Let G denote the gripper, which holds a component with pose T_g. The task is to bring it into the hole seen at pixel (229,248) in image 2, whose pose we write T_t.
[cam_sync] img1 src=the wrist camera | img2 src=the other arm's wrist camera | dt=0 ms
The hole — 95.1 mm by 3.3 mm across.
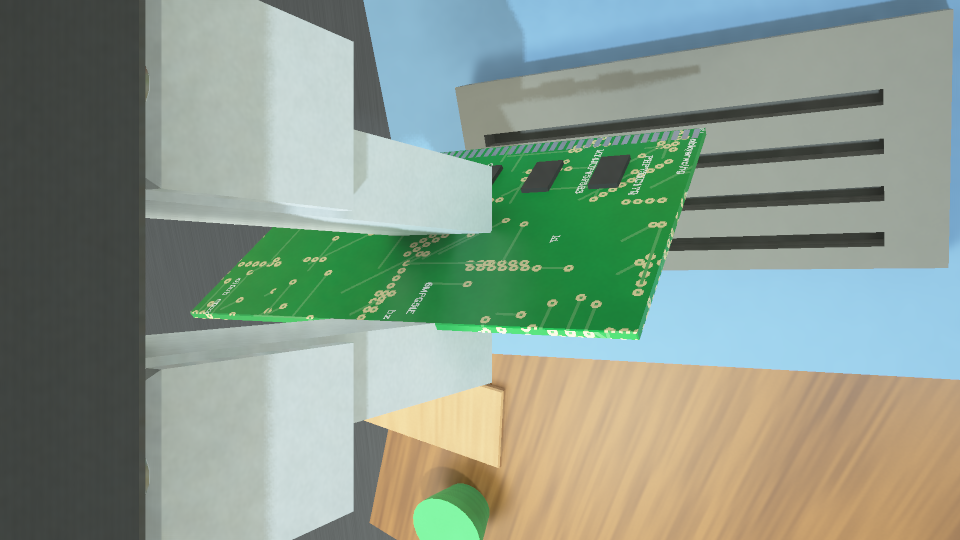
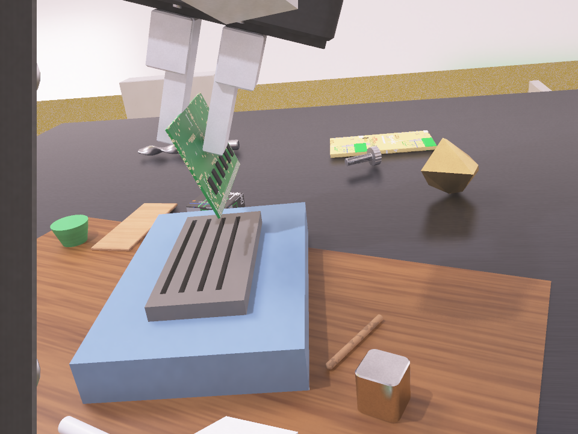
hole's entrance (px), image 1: (657, 122)
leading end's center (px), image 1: (495, 150)
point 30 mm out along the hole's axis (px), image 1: (620, 143)
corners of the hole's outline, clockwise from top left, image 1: (486, 134), (879, 89), (879, 105), (488, 146)
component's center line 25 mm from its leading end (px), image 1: (451, 213)
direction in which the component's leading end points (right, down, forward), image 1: [0.38, -0.63, 0.68]
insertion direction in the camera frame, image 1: [0.46, -0.32, 0.83]
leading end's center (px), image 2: (230, 188)
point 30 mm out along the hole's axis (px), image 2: (222, 204)
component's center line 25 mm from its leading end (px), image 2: (211, 155)
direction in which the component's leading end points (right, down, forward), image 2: [0.44, 0.82, 0.36]
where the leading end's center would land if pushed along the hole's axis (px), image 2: (237, 227)
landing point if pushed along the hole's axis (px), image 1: (544, 130)
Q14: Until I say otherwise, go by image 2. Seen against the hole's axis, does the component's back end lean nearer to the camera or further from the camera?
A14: further
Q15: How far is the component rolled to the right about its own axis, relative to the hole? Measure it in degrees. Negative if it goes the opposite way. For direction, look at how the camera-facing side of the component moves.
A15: -1
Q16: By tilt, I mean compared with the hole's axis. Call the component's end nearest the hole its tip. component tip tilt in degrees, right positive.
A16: 20
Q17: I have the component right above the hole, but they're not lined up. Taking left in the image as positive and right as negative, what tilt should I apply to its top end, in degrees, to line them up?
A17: -20°
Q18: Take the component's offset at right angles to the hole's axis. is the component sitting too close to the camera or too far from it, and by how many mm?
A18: too far from the camera, 28.8 mm
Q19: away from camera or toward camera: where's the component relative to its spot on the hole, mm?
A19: away from camera, 28.8 mm
